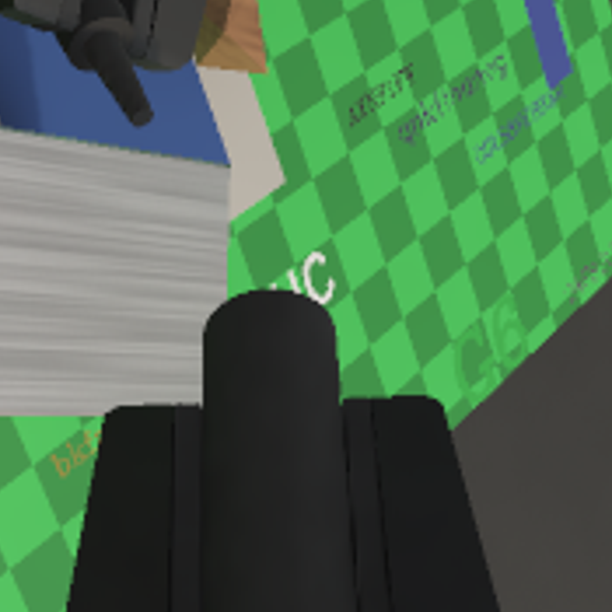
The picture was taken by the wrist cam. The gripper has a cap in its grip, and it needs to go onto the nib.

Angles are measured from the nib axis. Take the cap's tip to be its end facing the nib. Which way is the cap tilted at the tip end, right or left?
Right
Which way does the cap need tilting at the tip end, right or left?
Left
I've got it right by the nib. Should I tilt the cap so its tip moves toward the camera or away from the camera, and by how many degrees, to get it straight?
Tip toward the camera, 20°
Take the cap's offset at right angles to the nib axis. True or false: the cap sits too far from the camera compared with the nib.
True
